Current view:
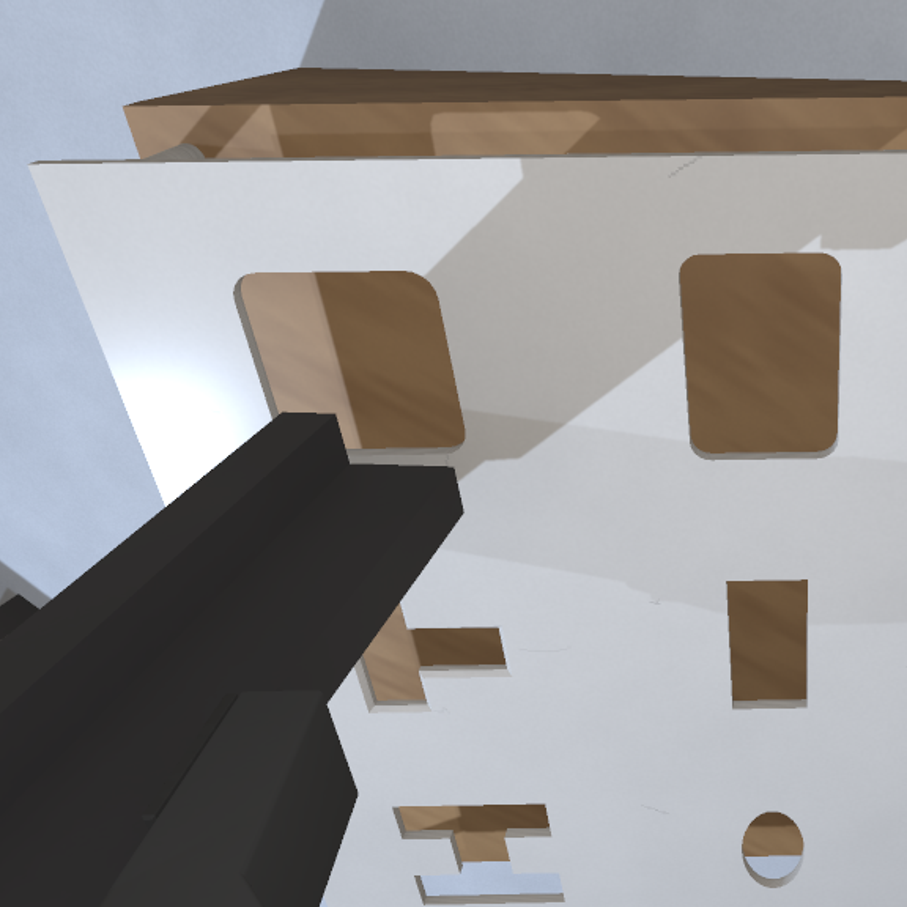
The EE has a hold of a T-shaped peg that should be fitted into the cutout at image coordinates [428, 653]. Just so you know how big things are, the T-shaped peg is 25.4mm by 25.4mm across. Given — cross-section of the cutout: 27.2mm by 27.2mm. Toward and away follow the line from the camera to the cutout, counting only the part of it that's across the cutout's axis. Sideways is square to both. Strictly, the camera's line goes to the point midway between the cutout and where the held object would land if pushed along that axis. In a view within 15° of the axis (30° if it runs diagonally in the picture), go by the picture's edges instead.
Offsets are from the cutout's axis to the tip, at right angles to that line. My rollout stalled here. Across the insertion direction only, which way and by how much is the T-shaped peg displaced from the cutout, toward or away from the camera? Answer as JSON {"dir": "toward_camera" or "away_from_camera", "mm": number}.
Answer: {"dir": "toward_camera", "mm": 34.7}
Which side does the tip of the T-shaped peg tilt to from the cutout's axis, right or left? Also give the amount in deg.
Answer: Right, 5°
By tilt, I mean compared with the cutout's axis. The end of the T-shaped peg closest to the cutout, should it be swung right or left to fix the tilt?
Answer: It should be swung left.
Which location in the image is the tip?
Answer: [381, 487]
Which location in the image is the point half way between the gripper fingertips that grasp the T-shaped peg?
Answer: [122, 750]
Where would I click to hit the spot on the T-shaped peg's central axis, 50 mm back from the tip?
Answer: [192, 699]
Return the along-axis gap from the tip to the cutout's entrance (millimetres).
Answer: 7.6 mm
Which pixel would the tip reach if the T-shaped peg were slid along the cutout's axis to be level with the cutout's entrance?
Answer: [396, 464]
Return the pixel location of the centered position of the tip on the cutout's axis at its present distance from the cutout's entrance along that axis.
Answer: [416, 680]
